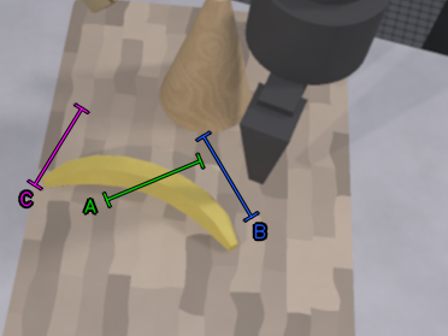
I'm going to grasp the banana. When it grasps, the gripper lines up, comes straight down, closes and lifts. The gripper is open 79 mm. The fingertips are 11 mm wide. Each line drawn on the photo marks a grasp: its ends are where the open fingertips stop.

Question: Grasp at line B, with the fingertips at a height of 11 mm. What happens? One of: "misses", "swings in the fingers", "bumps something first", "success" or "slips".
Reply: misses
